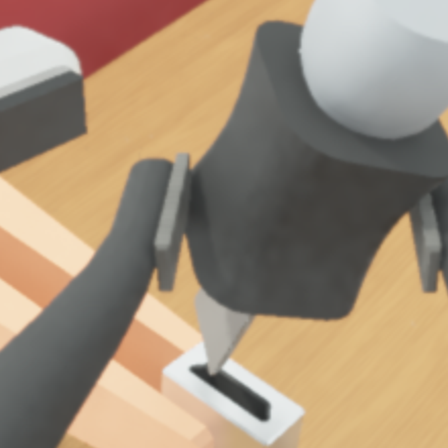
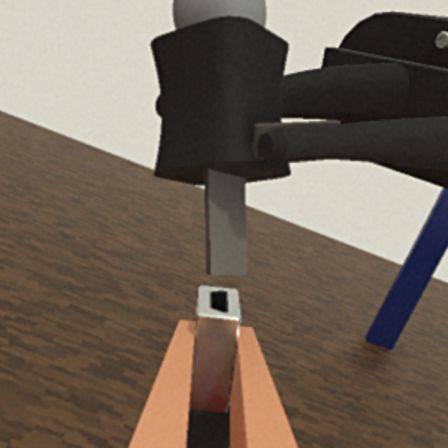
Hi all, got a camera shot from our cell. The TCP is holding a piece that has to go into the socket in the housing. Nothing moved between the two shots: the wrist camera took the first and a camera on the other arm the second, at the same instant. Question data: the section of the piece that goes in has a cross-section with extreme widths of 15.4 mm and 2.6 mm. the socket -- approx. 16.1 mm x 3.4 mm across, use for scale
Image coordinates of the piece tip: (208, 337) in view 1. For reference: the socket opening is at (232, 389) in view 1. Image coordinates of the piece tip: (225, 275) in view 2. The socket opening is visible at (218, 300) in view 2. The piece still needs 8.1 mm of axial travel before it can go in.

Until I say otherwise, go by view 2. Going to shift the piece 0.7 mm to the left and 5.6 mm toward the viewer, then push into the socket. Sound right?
No. That move goes the wrong way. Swing the piece's back end 9° to the right and 17° toward the viewer, pivoting on its tip. Twist it 35° anticlockwise, as seen from its back end. Move the piece 0.7 mm to the left and 5.6 mm away from the viewer. Then push it straight in.
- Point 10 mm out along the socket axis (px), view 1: (237, 345)
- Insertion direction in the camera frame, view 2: [-0.10, 0.94, 0.33]
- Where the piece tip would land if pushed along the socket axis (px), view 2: (220, 308)
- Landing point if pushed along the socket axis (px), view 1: (205, 372)

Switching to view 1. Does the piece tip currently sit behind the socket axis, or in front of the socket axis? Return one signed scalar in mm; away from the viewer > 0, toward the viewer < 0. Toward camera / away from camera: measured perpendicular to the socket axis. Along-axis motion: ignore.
3.1

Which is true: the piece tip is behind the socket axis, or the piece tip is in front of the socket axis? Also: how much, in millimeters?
Behind, 3.1 mm

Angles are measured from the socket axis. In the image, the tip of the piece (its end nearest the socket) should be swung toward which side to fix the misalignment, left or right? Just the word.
right

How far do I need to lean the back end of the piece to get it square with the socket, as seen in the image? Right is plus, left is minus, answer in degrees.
-18°
